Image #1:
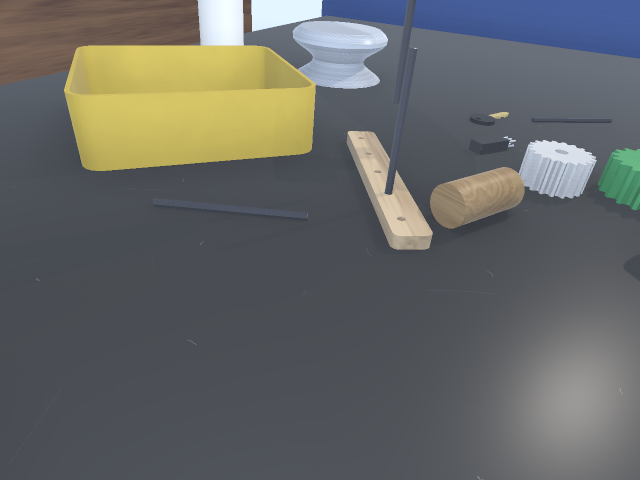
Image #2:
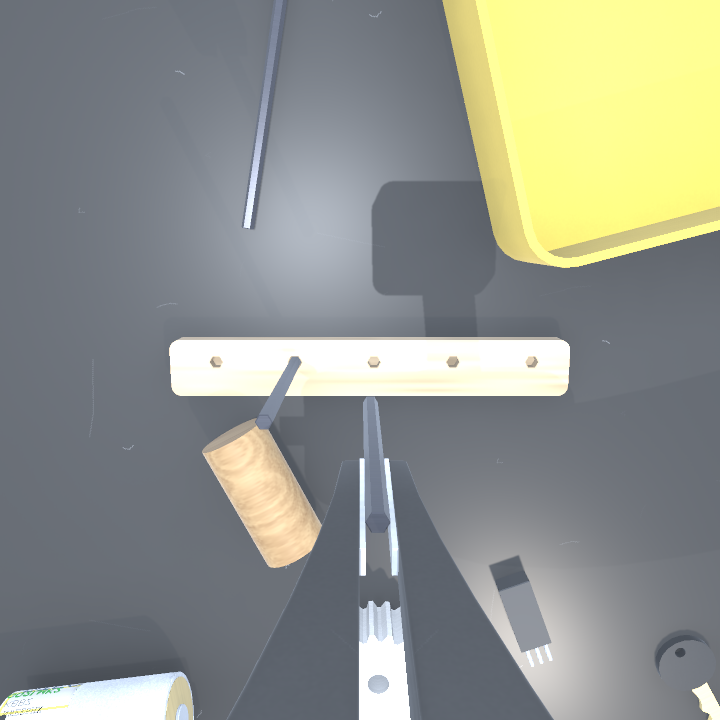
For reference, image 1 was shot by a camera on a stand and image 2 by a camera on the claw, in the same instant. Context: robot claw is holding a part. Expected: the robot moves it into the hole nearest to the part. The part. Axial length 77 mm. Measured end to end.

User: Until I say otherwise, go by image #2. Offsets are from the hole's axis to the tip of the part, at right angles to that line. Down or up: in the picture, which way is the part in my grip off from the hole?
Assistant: down
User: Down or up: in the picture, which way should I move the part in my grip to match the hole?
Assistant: up
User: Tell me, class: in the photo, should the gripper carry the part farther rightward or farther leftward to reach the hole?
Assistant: It should carry it farther rightward.
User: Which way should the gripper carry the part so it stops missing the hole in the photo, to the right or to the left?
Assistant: It should carry it to the right.
